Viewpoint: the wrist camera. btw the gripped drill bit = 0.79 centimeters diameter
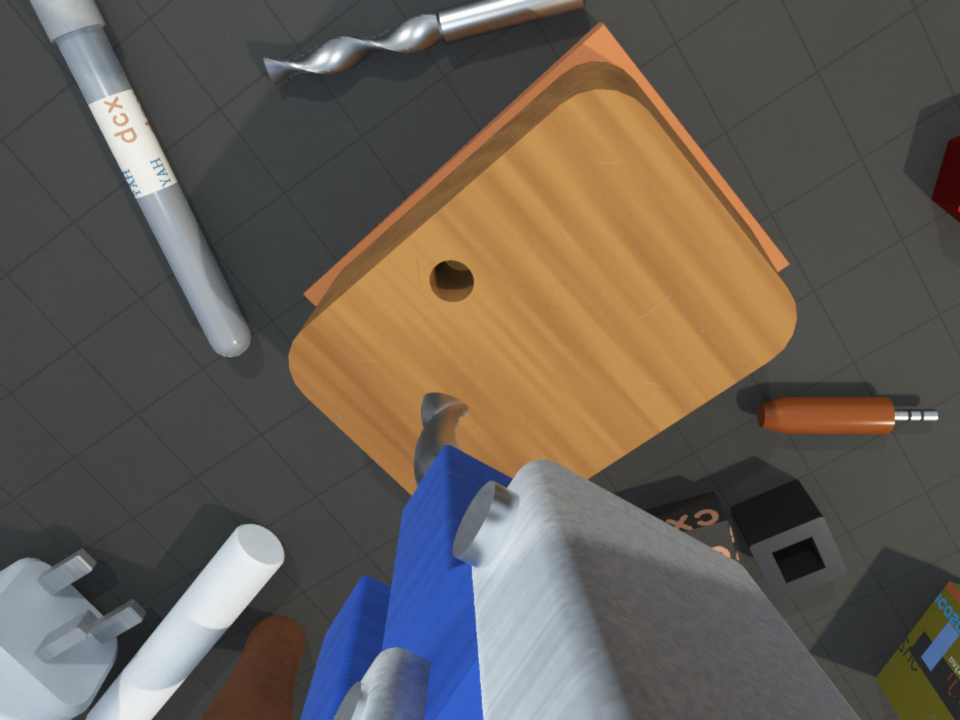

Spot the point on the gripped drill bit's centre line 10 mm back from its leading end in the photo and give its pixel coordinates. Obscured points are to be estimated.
(444, 427)

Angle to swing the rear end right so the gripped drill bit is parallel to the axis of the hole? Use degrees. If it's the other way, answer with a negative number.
-3

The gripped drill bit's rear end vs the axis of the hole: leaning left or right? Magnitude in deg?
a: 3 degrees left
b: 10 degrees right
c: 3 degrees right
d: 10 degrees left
c

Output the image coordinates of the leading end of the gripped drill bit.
(445, 404)

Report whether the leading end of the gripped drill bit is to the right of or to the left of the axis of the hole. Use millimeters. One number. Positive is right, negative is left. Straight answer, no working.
+5.5

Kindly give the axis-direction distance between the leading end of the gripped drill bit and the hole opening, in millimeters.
47.3

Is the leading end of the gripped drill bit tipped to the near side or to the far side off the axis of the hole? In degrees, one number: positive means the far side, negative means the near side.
+11

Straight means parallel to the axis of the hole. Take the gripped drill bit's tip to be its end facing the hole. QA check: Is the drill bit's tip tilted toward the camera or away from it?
The tip is tilted 11° away from the camera.

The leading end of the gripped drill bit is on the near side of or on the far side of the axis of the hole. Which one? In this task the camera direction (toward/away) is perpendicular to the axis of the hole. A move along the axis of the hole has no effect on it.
Far side

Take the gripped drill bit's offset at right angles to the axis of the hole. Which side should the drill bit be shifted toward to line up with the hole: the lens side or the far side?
the lens side

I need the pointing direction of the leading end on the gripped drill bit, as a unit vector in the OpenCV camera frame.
[-0.02, -0.30, 0.96]

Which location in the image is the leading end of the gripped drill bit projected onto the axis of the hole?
(415, 389)
